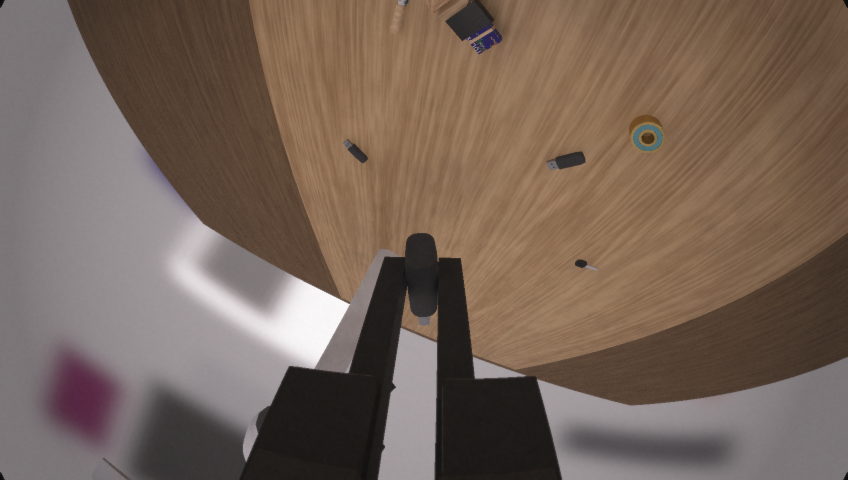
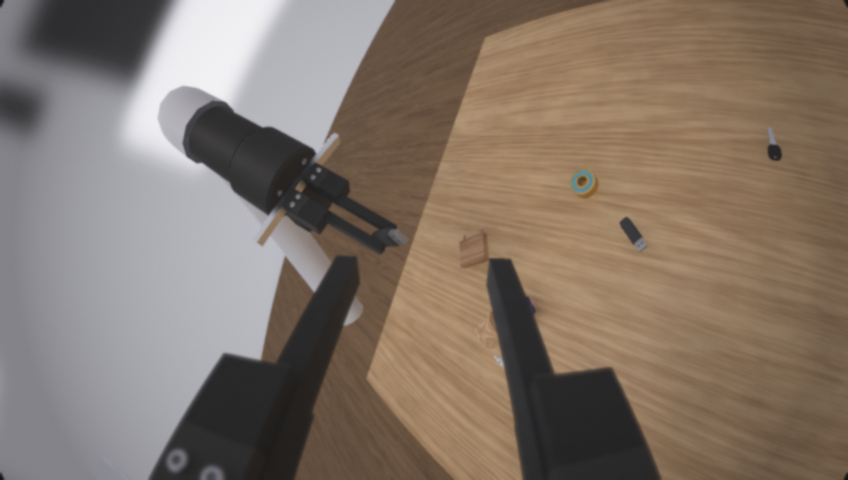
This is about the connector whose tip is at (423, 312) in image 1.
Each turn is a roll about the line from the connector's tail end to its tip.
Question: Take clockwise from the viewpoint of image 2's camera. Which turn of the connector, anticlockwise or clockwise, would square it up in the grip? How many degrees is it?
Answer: Anticlockwise, 5 degrees
